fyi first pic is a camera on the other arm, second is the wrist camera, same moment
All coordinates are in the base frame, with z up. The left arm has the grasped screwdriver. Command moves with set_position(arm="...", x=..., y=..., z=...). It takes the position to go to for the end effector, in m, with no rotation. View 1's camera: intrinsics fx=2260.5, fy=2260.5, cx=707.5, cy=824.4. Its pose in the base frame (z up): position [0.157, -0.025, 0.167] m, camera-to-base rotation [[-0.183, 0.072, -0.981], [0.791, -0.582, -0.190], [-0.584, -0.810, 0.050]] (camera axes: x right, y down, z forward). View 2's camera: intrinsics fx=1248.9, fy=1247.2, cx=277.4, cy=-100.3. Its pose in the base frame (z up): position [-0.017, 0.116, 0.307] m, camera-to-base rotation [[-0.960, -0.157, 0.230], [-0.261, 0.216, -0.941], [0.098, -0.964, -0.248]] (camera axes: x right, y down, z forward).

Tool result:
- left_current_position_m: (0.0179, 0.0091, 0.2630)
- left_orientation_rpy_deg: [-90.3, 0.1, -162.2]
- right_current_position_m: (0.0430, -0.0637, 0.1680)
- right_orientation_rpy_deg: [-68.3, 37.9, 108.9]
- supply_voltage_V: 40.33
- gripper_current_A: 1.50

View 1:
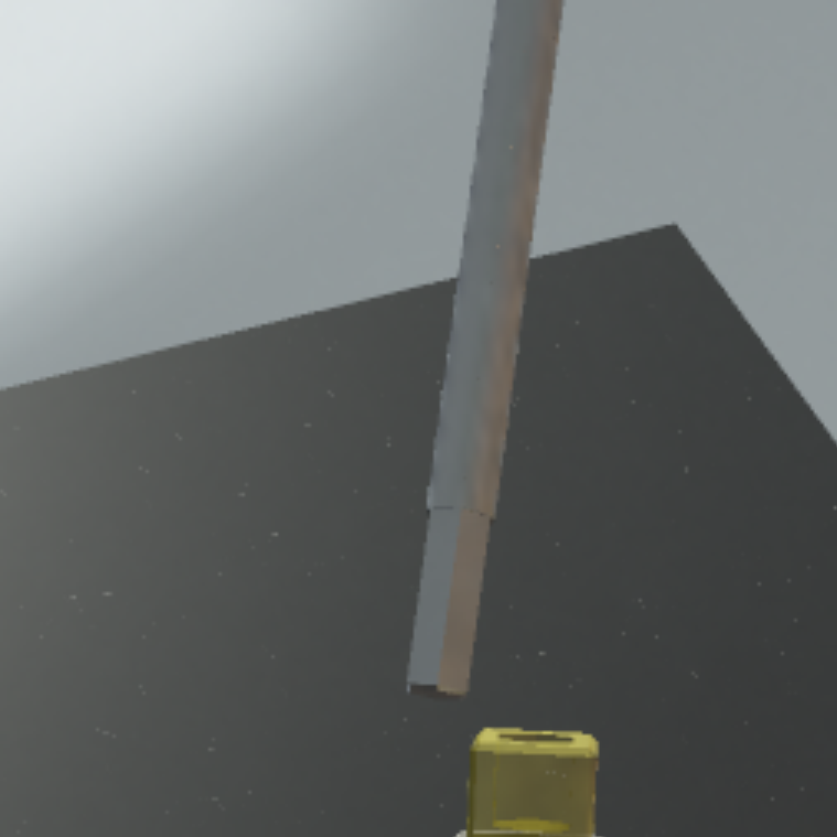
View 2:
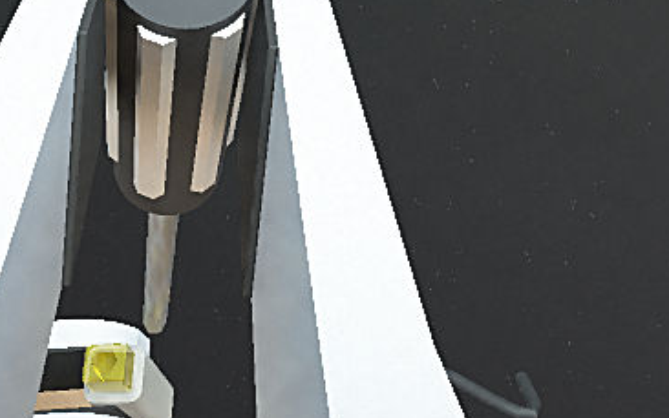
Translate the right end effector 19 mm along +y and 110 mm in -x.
set_position(arm="right", x=-0.0670, y=-0.0447, z=0.1680)
